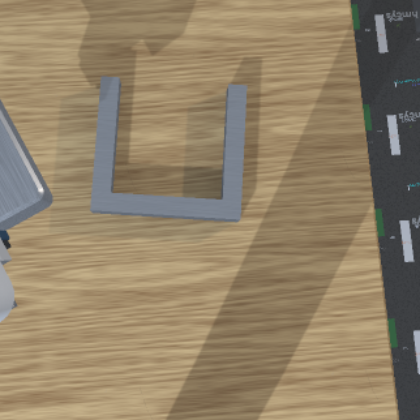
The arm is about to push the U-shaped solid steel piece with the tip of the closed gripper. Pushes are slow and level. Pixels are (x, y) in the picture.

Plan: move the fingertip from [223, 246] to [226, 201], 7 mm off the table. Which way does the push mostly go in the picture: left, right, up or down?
up

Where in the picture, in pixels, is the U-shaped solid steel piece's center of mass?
[168, 165]

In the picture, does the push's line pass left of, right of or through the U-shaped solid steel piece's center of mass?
Right of it

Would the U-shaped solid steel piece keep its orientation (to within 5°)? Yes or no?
No
